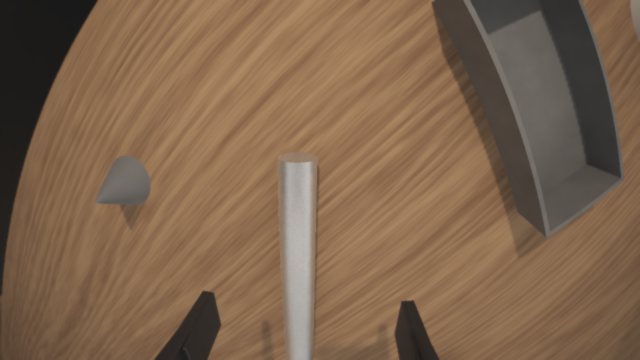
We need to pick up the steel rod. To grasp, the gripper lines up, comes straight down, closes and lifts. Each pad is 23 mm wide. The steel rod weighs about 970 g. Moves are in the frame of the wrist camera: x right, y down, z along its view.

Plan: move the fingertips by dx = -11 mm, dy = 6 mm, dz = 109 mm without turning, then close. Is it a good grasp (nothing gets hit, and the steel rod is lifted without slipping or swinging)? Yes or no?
Yes
